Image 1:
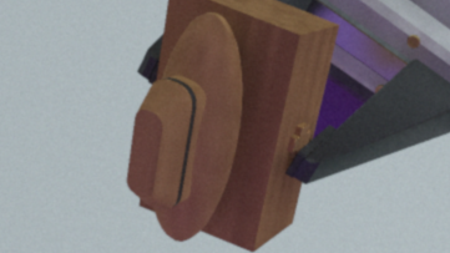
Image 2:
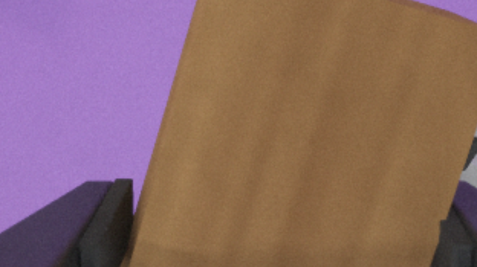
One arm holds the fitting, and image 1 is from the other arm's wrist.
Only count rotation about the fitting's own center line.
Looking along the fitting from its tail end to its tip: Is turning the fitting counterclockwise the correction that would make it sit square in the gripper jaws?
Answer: Yes

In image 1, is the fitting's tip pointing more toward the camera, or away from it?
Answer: Toward

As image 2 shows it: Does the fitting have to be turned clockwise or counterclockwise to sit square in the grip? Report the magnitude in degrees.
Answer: Counterclockwise, 17°

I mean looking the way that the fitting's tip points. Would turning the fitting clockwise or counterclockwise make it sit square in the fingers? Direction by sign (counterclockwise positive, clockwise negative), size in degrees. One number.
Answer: 17

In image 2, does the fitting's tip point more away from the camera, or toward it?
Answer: Away

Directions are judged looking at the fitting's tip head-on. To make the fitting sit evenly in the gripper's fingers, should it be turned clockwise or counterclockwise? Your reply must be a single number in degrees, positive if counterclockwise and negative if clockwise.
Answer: -17
